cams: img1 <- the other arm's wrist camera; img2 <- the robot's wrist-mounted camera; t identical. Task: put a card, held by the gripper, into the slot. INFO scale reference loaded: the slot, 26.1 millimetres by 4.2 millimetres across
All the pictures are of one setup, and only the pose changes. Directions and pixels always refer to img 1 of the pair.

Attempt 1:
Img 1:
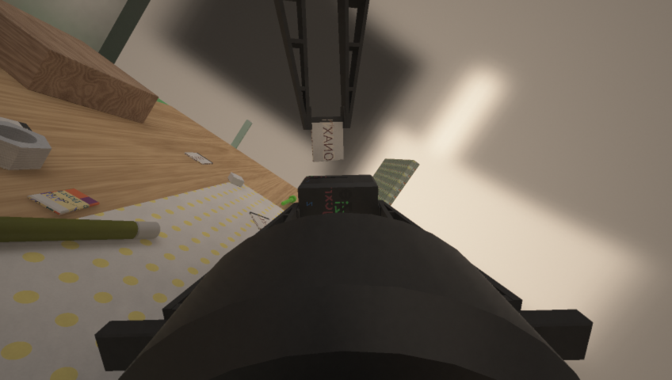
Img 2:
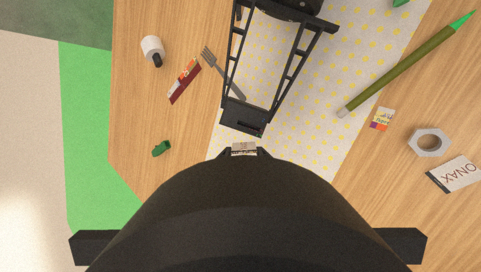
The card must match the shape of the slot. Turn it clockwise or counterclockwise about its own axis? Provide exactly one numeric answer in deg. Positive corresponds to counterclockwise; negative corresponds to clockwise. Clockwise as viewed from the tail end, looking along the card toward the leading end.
-23
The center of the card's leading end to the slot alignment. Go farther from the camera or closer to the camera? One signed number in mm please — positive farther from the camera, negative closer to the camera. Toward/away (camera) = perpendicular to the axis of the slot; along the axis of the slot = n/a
-18
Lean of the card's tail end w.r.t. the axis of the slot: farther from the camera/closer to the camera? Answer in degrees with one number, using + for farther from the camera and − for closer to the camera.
0
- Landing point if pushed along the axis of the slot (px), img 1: (328, 172)
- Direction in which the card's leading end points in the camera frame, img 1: [0.03, 0.97, 0.24]

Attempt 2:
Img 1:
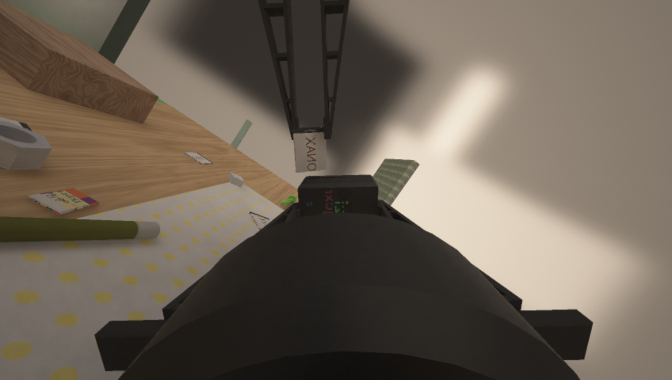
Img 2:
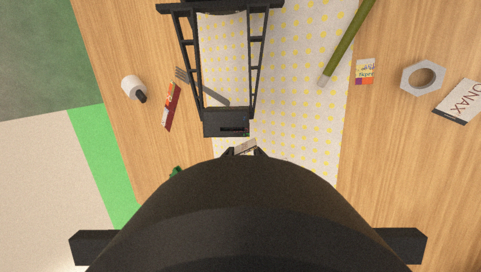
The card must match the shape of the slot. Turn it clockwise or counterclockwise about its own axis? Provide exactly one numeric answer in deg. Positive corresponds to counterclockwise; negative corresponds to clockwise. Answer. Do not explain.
-25
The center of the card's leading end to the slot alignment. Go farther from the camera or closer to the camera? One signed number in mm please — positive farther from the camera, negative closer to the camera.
-16
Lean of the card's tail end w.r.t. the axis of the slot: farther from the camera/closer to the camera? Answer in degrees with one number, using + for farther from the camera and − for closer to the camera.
0
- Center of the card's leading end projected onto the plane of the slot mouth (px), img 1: (311, 173)
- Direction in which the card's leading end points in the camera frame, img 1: [0.03, 0.97, 0.24]

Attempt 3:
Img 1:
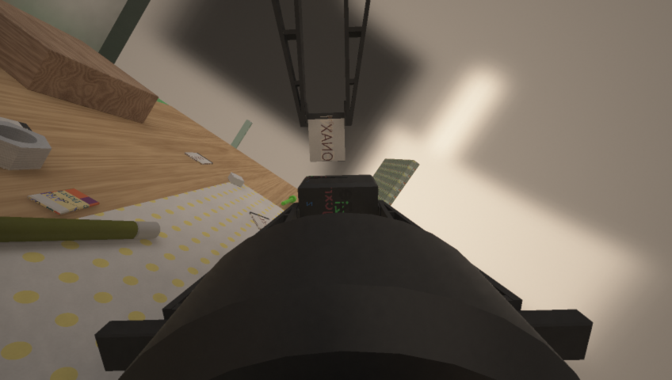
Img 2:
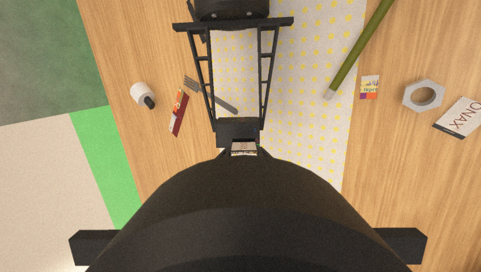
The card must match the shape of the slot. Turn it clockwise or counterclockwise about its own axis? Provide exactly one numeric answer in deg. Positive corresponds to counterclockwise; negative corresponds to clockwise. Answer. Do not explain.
0
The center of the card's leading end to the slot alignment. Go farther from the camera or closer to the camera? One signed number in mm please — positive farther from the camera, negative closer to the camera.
0
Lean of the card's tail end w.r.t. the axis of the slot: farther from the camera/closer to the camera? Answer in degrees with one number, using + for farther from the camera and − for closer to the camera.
0
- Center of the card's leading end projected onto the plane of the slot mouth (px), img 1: (328, 177)
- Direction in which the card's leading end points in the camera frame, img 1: [0.03, 0.97, 0.24]

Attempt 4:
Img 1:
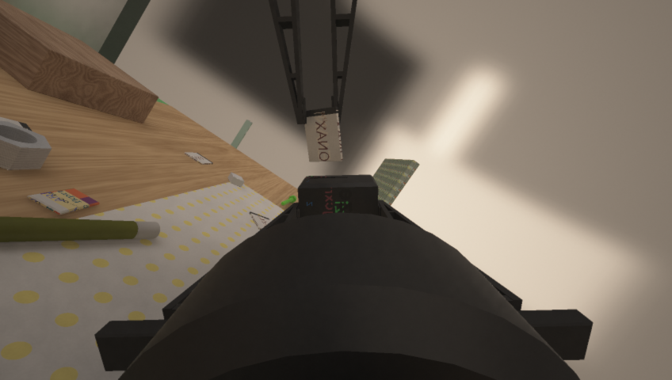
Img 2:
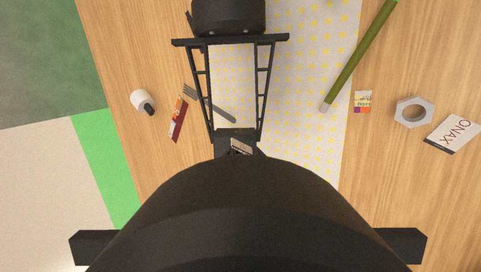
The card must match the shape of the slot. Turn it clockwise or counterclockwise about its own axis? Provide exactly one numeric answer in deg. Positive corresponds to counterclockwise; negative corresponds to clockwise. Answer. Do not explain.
29
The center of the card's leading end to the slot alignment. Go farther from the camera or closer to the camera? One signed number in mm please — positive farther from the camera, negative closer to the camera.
15
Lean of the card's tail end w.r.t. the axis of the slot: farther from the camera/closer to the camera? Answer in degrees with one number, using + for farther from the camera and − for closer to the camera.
0
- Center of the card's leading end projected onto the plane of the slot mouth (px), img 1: (326, 182)
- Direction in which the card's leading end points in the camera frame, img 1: [0.10, 0.97, 0.24]

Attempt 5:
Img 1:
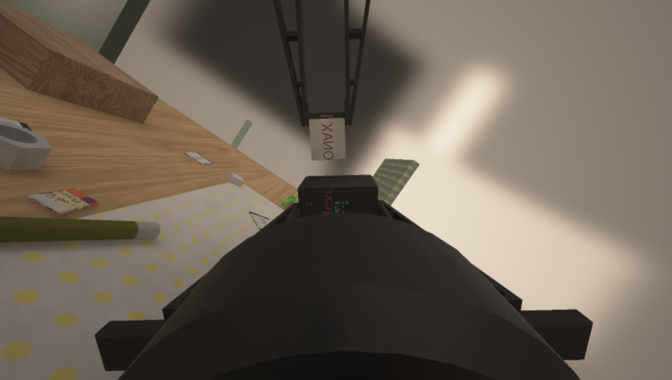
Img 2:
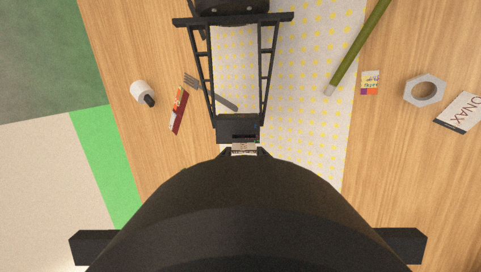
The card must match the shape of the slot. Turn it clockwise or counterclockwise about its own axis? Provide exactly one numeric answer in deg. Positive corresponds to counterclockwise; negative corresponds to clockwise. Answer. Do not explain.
0
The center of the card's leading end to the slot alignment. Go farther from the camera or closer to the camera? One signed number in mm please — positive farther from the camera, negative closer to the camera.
-5
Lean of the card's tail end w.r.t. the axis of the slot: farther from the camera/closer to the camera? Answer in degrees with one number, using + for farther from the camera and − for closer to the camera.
-1
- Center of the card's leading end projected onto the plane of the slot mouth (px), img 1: (329, 175)
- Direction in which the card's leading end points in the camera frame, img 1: [0.04, 0.96, 0.27]
